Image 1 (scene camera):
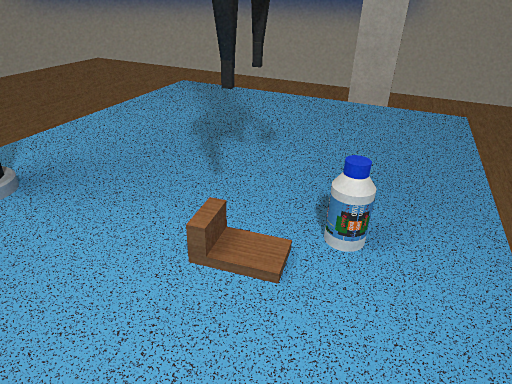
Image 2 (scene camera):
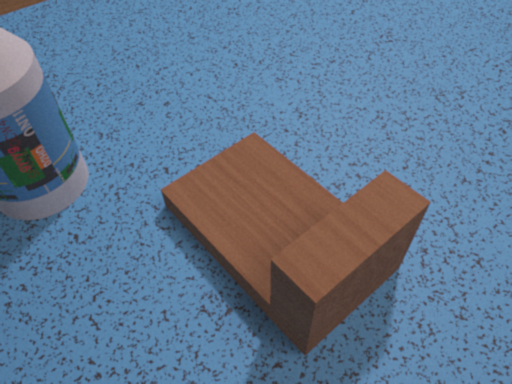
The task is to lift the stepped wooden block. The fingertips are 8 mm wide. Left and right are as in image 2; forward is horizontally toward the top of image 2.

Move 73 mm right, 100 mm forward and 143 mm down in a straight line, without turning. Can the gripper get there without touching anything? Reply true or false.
true
